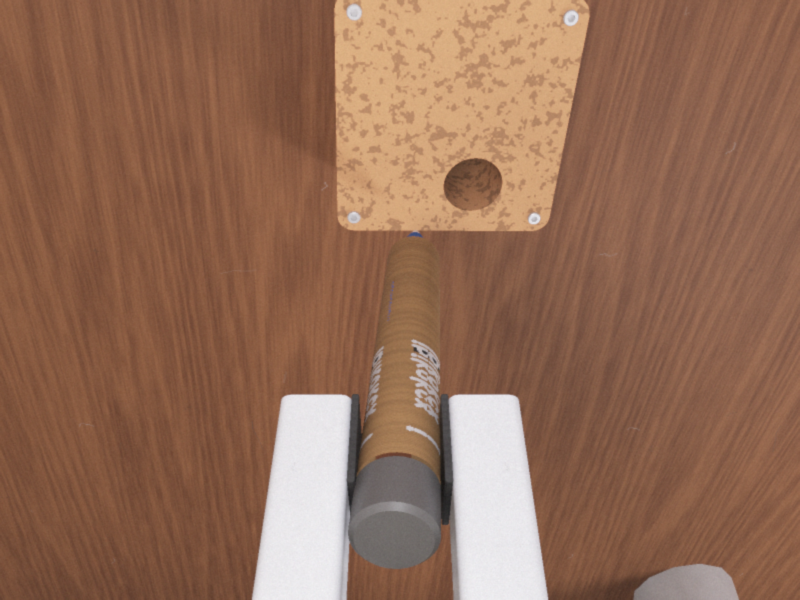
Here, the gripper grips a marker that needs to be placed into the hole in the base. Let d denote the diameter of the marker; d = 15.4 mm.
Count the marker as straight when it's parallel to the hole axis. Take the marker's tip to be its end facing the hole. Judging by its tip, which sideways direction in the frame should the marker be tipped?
Left

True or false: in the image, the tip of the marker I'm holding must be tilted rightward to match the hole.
False

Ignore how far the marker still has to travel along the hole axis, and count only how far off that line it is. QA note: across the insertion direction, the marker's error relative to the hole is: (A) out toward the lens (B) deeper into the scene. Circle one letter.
B

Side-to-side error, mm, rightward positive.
-21 mm

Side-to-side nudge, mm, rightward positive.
21 mm

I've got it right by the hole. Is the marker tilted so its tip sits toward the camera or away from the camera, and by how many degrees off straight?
Tip away from the camera, 10°

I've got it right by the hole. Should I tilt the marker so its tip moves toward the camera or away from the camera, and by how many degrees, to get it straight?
Tip toward the camera, 10°

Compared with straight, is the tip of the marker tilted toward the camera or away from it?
The tip is tilted 10° away from the camera.
